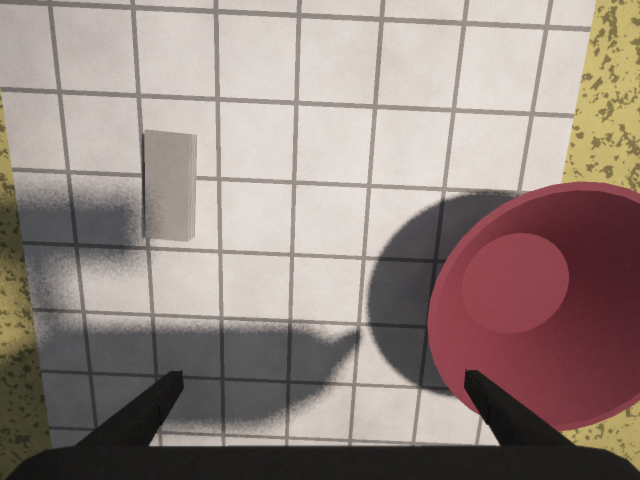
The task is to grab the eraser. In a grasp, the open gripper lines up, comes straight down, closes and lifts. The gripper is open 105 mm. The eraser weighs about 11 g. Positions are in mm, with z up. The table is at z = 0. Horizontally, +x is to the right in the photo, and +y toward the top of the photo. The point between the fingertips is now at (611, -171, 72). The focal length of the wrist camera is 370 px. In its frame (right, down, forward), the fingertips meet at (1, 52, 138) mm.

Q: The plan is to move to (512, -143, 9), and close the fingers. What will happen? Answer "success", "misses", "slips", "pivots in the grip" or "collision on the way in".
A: misses

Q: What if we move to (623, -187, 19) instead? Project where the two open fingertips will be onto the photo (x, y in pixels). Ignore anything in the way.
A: (245, 346) and (447, 345)

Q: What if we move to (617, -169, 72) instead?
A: (199, 372) and (481, 372)

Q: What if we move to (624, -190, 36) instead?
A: (241, 367) and (460, 367)

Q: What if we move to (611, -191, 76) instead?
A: (183, 431) and (464, 431)

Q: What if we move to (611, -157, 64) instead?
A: (187, 331) and (459, 331)

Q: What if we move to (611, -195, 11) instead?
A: (227, 350) and (418, 350)

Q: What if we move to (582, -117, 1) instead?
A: (168, 207) and (368, 205)

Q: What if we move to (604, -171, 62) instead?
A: (174, 364) and (437, 363)
